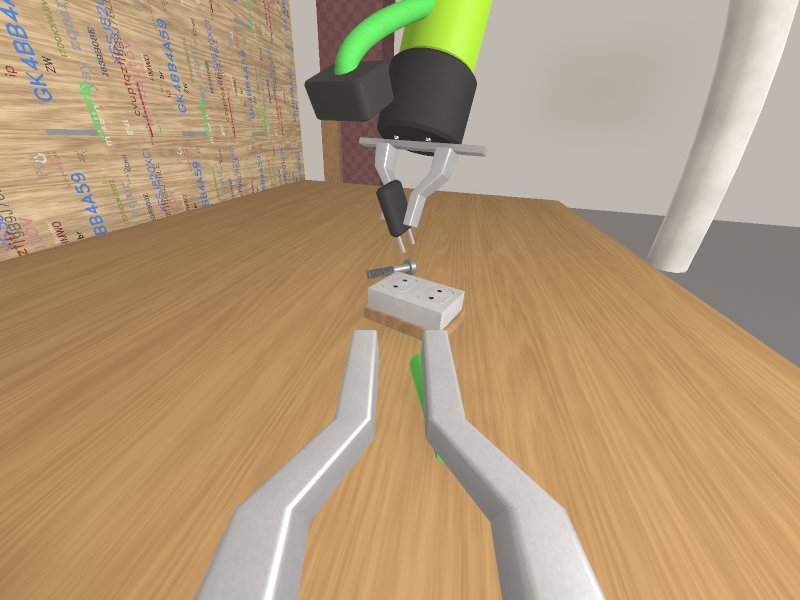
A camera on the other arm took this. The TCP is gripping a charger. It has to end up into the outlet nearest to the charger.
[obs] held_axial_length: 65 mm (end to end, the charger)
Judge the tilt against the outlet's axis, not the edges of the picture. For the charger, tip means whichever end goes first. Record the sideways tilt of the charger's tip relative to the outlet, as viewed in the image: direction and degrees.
Right, 21°
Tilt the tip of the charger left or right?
Left
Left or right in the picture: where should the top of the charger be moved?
Right
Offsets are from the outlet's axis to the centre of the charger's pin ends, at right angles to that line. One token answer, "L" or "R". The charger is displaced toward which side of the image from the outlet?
R
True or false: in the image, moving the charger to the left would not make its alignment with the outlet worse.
True
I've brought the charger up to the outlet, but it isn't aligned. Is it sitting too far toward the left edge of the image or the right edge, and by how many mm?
The right edge, 6.4 mm
